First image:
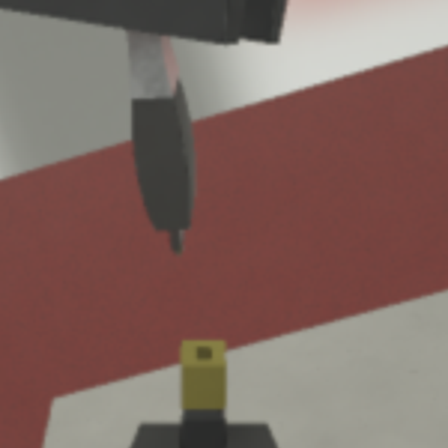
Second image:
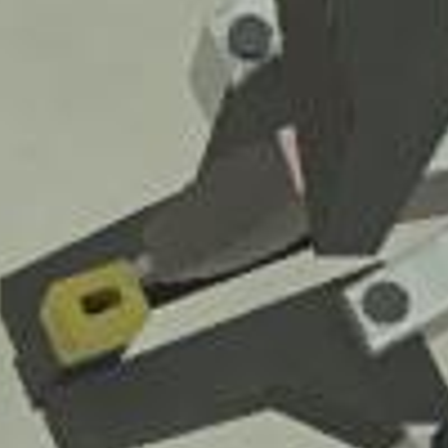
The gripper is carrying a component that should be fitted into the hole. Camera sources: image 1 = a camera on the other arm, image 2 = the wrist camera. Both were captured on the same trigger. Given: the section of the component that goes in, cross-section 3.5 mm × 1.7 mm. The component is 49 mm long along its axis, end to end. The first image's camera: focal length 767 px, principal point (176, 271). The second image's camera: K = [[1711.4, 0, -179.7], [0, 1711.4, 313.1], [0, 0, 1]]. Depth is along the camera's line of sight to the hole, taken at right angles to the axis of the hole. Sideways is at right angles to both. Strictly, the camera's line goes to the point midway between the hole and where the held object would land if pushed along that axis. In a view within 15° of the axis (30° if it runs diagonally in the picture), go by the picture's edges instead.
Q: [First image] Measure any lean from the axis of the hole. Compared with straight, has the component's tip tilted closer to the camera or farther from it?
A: Farther from the camera.
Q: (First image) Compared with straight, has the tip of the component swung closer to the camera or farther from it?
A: farther
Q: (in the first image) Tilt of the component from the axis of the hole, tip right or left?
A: Right
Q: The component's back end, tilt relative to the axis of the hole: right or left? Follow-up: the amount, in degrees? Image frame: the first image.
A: 6° left
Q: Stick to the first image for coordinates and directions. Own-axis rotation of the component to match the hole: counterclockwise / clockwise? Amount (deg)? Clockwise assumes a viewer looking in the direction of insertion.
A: Can't tell exactly from this view: probably between 13° clockwise and 16° counterclockwise. A closer look or another angle would help.
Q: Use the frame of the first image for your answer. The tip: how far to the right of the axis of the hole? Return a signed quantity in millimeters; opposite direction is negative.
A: -3
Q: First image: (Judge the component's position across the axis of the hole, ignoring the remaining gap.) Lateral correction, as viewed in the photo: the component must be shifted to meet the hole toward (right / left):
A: Right
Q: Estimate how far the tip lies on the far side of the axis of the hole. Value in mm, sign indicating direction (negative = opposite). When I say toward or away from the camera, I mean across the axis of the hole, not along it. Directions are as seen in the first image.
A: 1
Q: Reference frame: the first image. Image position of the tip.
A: (179, 251)
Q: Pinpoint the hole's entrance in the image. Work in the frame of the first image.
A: (203, 352)
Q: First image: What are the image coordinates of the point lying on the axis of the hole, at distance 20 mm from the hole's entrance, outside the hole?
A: (202, 210)
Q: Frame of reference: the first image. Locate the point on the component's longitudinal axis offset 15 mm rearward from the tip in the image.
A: (165, 152)
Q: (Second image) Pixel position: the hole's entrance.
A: (101, 300)
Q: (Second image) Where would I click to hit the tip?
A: (137, 278)
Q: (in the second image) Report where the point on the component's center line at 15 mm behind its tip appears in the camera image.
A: (247, 208)
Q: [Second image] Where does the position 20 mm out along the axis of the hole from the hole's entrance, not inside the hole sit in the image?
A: (151, 216)
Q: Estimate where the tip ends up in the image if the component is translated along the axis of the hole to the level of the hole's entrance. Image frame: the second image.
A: (102, 333)
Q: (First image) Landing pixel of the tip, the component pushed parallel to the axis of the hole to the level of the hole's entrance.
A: (181, 349)
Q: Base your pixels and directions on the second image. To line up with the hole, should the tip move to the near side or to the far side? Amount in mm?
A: 3 mm to the far side
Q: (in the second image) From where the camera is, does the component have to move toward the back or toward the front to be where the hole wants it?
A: back
